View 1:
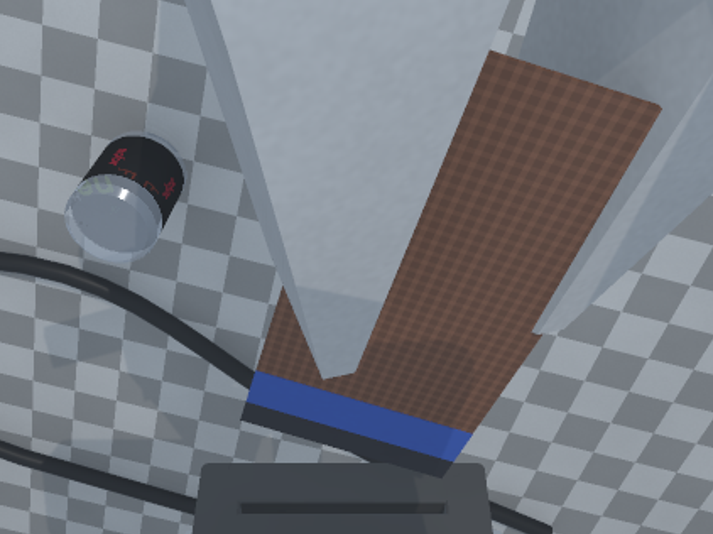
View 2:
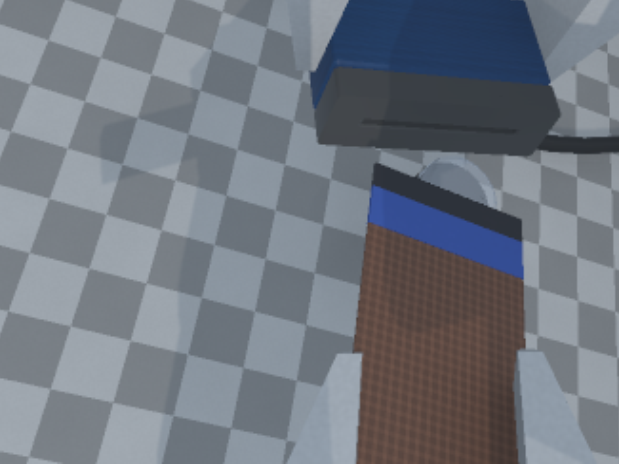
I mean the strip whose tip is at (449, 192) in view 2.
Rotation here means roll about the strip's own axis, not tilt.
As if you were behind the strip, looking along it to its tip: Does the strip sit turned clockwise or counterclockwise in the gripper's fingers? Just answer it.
clockwise
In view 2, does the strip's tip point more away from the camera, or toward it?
away
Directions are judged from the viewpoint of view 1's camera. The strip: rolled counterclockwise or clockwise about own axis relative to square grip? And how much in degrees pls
30.5 deg clockwise
